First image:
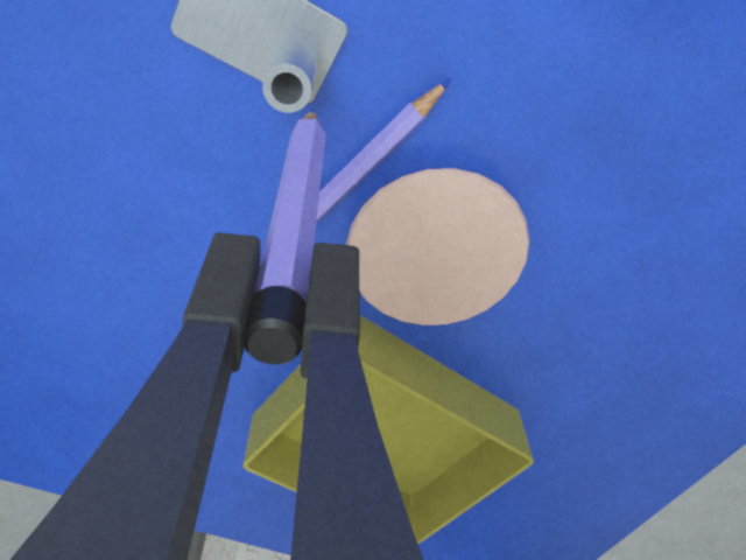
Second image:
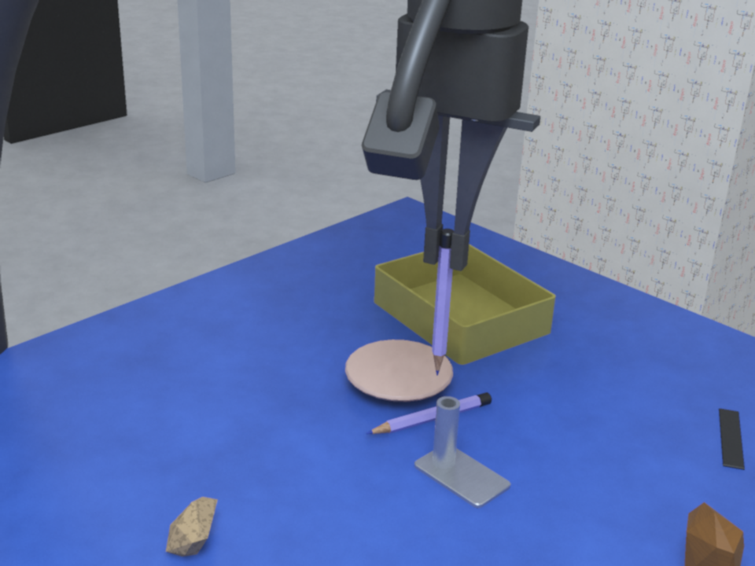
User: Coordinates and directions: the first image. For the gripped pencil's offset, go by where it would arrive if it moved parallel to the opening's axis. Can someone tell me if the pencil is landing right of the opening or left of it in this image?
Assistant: It's landing right of it.
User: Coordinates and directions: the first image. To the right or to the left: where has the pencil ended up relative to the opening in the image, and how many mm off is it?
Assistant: To the right, 9 mm
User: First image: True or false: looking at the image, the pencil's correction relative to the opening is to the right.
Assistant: False
